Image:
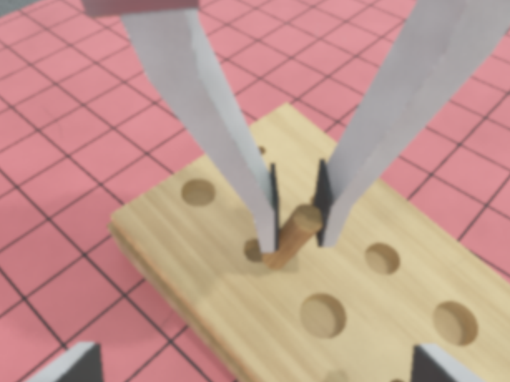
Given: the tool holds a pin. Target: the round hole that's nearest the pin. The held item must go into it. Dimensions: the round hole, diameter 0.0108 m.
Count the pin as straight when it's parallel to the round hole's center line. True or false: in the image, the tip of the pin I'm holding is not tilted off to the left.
False

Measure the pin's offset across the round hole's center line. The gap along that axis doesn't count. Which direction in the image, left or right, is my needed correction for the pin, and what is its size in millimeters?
Left, 7.3 mm

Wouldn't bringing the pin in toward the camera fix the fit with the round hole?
No

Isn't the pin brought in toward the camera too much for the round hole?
Yes

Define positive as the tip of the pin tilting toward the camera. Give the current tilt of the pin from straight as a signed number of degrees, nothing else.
-2

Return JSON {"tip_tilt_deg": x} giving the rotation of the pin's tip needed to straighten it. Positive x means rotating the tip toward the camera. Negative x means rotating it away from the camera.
{"tip_tilt_deg": 2}

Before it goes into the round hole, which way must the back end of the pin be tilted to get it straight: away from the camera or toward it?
The back end must be tilted 2° away from the camera.
